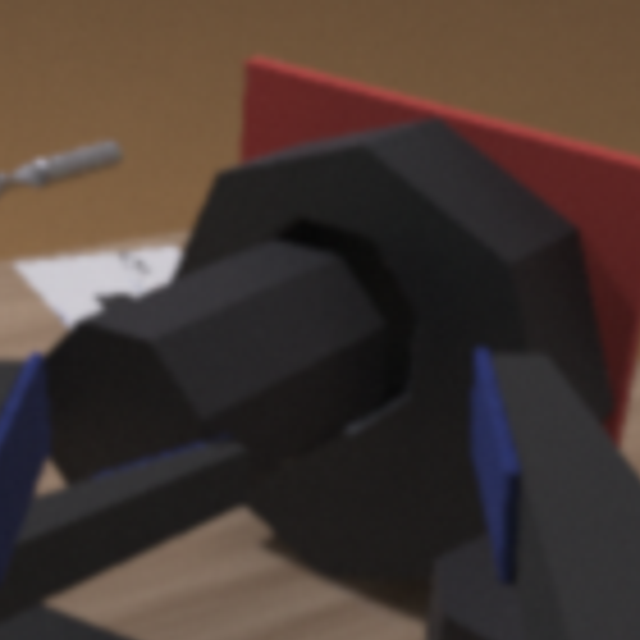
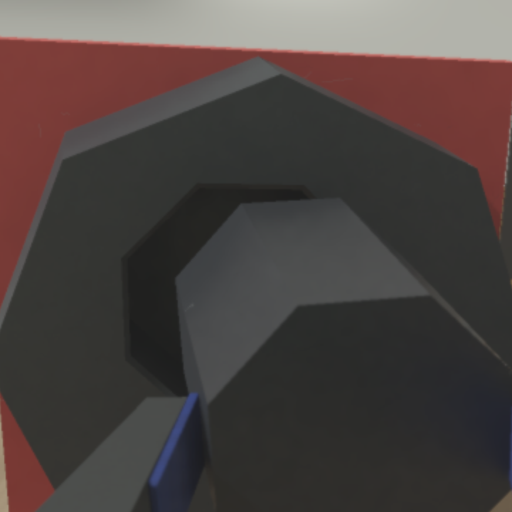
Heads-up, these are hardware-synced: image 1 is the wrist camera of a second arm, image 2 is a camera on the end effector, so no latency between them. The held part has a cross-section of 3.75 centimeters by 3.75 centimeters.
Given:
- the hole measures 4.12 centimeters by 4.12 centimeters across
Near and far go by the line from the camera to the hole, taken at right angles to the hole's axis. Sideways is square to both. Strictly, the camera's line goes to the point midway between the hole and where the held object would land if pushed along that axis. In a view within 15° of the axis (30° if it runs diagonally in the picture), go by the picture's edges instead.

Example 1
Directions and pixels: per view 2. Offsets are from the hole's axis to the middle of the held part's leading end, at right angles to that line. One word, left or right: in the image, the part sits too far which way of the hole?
right
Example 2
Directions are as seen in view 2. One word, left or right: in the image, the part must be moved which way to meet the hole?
left
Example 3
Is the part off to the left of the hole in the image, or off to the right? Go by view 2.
It's off to the right.
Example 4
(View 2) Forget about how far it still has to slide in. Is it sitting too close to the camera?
Yes
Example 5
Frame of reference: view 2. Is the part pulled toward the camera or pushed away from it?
pulled
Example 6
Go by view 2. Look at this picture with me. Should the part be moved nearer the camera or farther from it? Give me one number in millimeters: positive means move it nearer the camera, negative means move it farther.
-0.7 mm
